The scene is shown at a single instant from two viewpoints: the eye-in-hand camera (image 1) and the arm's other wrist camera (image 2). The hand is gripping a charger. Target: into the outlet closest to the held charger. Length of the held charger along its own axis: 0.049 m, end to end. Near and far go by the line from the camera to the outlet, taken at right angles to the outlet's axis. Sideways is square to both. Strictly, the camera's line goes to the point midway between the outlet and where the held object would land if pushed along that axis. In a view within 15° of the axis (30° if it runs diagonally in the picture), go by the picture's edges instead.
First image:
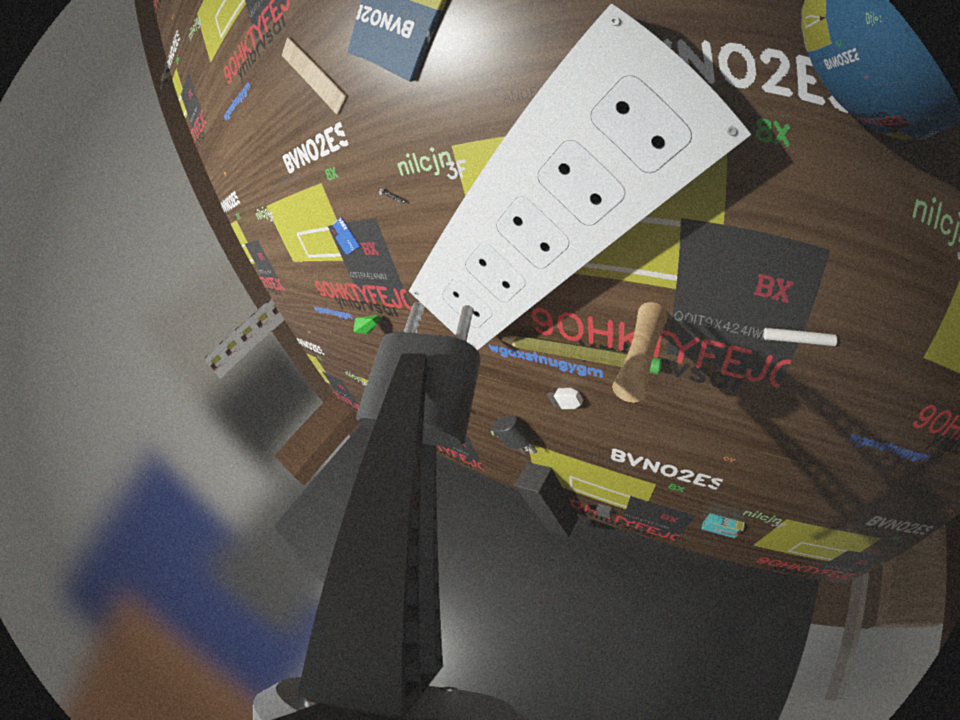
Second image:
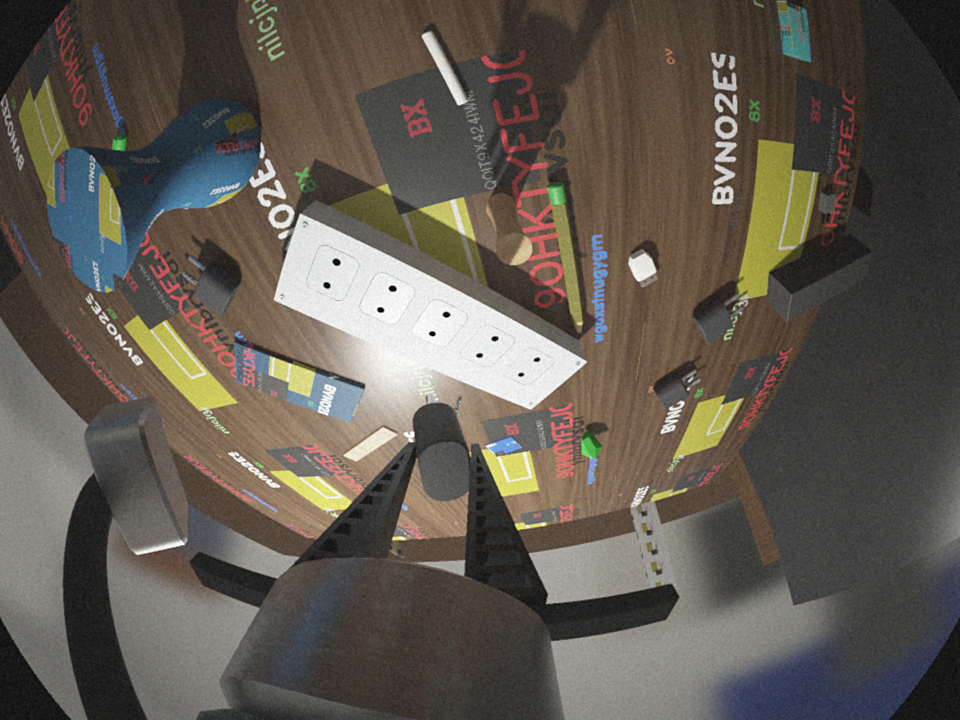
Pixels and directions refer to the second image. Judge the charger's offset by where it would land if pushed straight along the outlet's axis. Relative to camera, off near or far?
Far
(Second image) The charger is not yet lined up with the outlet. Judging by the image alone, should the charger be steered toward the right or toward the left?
Toward the right
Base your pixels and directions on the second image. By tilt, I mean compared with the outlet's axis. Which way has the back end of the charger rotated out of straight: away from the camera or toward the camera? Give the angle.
Toward the camera, 23°
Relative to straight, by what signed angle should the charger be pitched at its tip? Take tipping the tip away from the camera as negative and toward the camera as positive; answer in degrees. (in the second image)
+23°
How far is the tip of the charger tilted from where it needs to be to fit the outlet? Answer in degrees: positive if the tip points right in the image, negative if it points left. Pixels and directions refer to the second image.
-9°
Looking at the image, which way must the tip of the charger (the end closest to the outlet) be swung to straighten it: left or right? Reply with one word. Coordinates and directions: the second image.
right
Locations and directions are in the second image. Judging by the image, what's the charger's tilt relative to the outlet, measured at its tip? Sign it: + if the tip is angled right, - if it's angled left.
-9°
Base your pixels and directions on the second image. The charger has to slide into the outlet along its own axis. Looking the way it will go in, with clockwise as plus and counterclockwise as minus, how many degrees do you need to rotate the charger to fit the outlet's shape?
+34°
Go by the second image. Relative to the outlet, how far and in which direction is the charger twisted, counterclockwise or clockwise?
It's twisted 34° counterclockwise.
